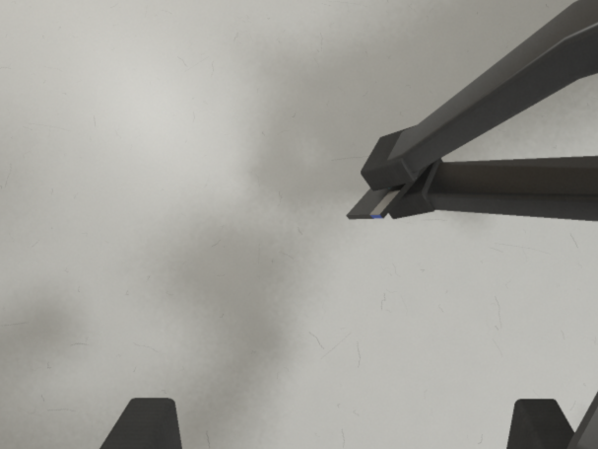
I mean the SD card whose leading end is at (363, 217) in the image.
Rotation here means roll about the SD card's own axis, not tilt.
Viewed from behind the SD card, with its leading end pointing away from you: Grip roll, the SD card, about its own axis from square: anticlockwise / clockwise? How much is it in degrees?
Clockwise, 9°
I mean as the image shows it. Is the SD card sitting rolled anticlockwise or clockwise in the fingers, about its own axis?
Anticlockwise
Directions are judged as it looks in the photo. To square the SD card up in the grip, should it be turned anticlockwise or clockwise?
Clockwise
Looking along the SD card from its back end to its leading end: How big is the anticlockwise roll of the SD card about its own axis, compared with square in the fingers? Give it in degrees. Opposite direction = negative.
-9
